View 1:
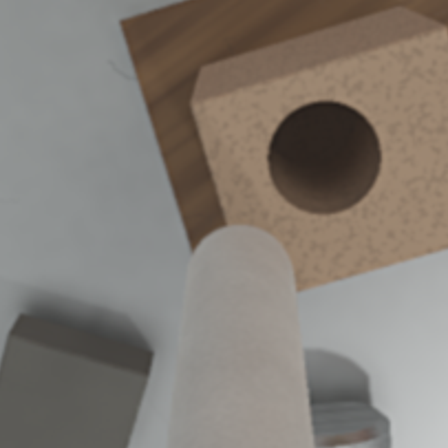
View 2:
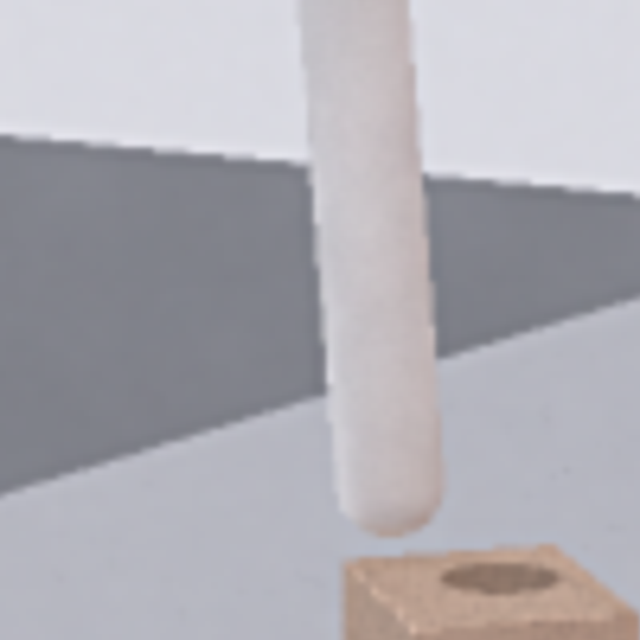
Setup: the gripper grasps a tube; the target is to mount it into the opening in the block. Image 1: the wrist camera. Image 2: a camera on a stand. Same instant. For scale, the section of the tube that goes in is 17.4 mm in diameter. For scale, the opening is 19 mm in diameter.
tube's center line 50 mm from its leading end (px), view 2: (371, 228)
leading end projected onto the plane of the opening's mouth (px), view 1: (240, 258)
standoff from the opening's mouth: 3.5 mm
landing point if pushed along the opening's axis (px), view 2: (394, 555)
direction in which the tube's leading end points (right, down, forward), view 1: [0.00, -0.40, 0.92]
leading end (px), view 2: (394, 535)
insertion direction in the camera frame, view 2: [0.04, 0.96, 0.29]
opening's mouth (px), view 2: (500, 578)
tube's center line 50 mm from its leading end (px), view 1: (240, 377)
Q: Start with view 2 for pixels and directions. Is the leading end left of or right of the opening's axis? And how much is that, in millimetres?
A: left, 16.7 mm
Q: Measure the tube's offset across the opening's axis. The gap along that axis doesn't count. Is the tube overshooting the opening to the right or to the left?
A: left
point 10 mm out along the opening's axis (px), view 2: (500, 516)
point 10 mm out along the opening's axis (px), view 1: (328, 168)
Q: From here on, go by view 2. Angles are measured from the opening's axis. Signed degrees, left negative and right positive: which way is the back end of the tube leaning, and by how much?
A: -4°
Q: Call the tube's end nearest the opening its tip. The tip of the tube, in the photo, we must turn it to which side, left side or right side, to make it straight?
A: left
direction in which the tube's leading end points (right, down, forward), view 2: [0.11, 0.96, 0.27]
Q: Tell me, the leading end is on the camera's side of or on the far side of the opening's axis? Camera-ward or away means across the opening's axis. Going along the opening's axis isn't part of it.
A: far side
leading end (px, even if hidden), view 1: (240, 263)
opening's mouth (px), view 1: (324, 158)
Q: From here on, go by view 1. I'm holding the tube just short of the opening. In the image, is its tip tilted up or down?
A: Up
